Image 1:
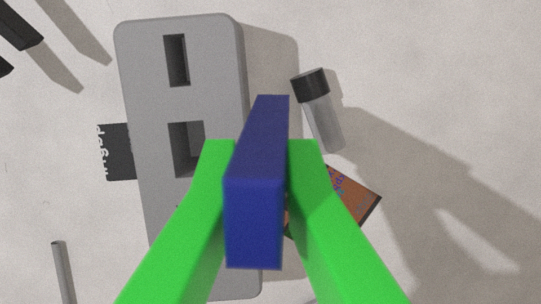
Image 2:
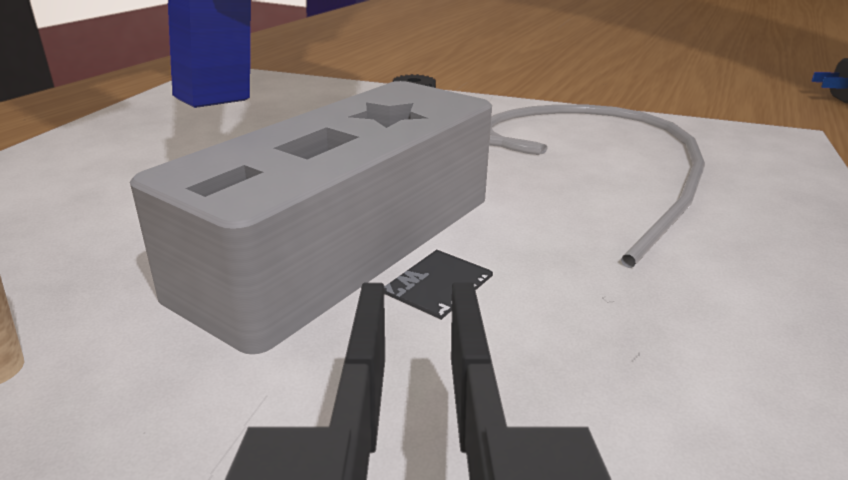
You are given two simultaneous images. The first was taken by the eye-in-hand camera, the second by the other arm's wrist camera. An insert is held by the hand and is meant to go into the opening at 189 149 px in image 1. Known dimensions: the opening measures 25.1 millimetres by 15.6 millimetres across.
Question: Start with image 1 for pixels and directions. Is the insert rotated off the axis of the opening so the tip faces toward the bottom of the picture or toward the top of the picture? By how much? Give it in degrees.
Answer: Up, 6.0°
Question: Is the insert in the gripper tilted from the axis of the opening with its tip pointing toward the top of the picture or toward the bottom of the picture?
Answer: Up
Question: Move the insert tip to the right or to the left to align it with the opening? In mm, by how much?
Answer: Left, 37 mm
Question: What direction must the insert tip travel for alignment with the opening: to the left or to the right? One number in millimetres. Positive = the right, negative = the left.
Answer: -37
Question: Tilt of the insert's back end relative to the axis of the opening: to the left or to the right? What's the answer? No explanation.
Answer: Left
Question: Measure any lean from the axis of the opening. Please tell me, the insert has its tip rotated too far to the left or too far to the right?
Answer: Too far to the right.
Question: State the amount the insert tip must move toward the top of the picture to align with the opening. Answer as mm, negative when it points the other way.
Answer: -15
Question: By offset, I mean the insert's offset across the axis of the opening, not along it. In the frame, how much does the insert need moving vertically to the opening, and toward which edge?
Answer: 15 mm, toward the bottom edge
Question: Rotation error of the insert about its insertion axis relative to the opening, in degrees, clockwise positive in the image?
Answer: +4.7
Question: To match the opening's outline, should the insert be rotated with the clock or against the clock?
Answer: against
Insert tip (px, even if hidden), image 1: [273, 120]
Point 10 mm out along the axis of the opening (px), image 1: [184, 155]
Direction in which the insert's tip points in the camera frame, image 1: [0.06, -0.35, 0.93]
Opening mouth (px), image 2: [317, 142]
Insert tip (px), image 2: [212, 100]
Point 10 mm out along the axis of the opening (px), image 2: [315, 113]
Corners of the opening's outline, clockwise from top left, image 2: [273, 148], [326, 127], [359, 137], [307, 159]
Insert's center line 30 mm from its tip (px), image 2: [210, 8]
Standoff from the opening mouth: 10 mm
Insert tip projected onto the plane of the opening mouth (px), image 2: [216, 127]
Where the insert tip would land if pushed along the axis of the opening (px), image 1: [273, 116]
